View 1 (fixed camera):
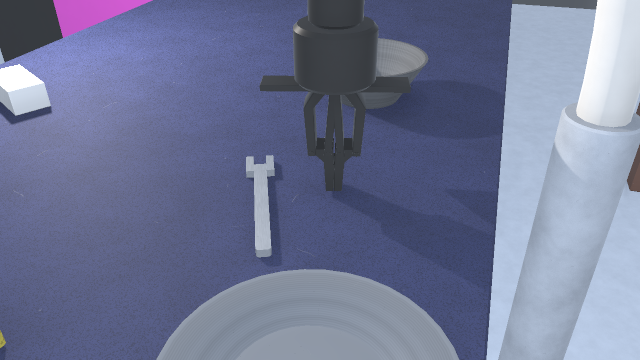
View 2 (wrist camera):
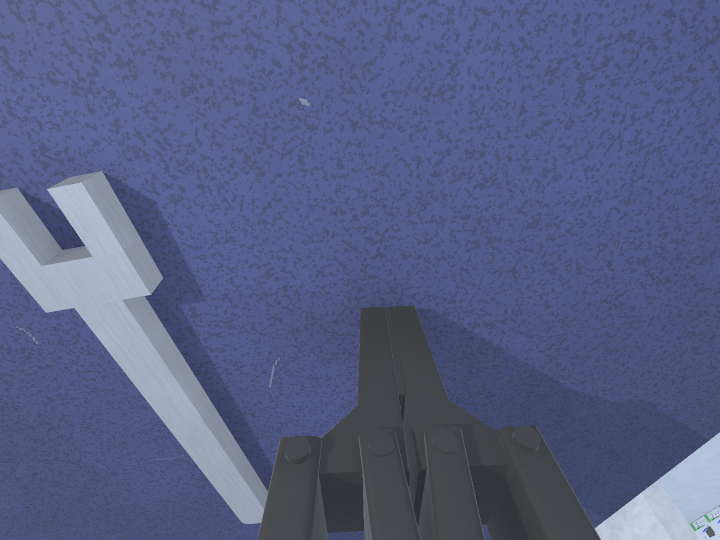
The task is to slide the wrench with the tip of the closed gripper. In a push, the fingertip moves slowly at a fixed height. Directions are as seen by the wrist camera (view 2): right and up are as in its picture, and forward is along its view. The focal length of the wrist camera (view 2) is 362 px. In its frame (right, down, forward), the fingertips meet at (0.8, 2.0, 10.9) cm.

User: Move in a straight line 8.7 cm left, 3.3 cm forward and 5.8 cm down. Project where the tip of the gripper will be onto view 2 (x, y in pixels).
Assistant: (160, 468)

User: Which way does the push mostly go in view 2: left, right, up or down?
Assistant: left

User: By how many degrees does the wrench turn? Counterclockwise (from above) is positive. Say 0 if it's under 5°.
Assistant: -26

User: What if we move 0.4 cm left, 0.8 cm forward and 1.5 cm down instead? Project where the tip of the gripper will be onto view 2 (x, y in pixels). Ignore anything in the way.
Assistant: (372, 378)

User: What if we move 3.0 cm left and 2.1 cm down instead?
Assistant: (286, 406)

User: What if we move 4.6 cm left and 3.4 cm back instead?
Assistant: (179, 367)
